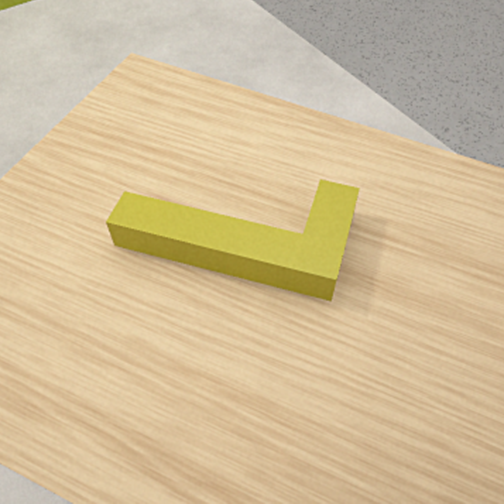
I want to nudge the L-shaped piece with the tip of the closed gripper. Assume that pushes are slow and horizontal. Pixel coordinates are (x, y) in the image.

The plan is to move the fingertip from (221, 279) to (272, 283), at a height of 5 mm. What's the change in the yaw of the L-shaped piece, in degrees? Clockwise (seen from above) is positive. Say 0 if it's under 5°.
0
